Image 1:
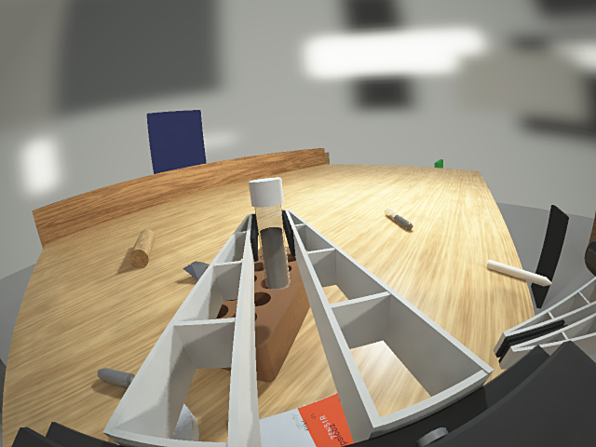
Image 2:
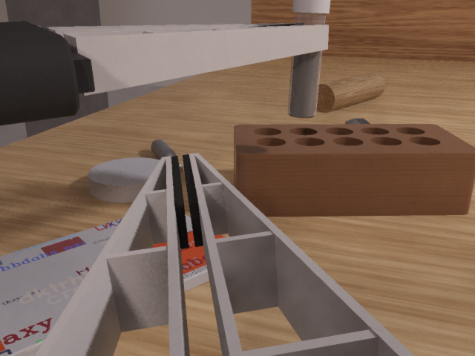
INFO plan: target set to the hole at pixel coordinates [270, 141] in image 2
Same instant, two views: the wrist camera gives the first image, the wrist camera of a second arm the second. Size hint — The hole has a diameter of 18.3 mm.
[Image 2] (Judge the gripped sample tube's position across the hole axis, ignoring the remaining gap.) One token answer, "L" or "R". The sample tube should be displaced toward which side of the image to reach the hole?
L

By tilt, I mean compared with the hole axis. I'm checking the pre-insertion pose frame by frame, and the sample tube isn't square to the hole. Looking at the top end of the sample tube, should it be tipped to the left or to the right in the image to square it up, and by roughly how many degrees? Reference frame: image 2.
To the left, about 2.1°

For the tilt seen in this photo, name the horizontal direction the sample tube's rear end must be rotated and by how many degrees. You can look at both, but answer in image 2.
Left, 2.1°

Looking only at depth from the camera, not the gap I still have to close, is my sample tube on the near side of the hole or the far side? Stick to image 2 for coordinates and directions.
It's on the near side.

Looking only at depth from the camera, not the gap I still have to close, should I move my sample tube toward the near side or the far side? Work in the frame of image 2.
Toward the far side.
